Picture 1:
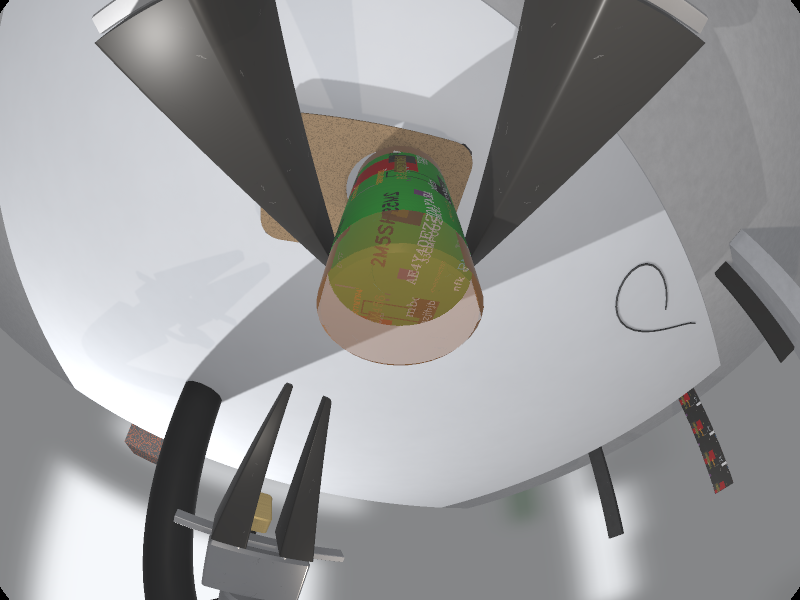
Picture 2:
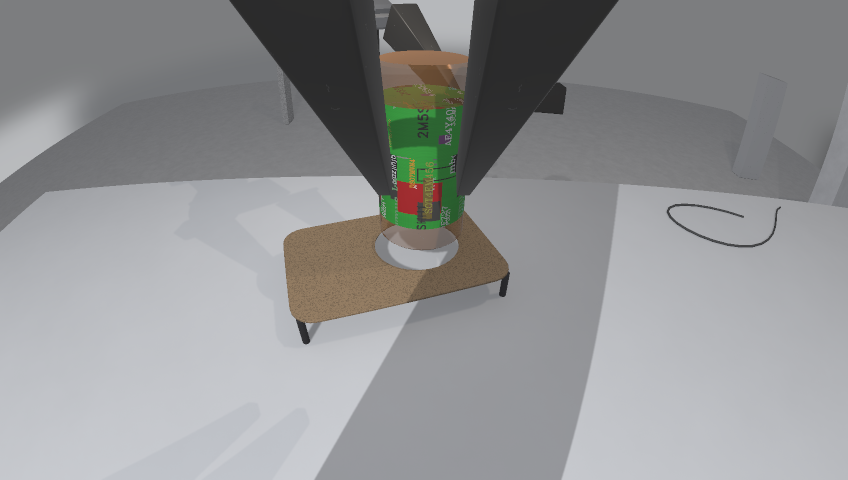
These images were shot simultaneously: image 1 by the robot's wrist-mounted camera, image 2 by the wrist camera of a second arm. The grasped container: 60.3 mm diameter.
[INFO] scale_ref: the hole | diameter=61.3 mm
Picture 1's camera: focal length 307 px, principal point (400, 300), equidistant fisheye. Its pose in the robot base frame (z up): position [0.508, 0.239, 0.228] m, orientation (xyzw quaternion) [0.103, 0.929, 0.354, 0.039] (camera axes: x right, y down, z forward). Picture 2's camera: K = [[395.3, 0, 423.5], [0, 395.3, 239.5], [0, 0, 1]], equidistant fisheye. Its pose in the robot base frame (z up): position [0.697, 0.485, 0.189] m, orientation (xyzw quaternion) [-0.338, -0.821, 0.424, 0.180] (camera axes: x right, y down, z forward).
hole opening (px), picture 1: (388, 191)
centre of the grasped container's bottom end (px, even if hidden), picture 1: (399, 187)
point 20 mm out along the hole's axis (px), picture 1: (387, 202)
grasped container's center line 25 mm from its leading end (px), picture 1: (399, 202)
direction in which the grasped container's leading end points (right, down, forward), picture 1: [0.00, -0.68, 0.74]
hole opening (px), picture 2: (416, 242)
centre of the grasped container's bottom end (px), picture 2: (421, 227)
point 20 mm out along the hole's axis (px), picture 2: (416, 219)
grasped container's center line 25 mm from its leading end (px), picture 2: (421, 197)
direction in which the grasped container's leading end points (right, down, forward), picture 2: [-0.02, 0.81, 0.58]
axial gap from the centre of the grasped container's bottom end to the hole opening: 7.2 mm
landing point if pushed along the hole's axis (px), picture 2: (421, 235)
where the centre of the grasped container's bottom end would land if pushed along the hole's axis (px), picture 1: (399, 183)

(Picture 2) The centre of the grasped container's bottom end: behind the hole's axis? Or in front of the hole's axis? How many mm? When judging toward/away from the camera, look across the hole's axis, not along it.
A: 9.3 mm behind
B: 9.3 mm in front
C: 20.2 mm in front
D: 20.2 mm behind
A

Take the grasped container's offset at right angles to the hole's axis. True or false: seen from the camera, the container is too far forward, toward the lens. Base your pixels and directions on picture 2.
False

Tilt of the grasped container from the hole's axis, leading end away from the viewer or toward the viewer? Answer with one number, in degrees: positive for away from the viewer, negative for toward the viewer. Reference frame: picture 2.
+1

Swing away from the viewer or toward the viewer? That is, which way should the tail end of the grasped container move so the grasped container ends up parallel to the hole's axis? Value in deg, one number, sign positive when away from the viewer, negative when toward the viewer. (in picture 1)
-1
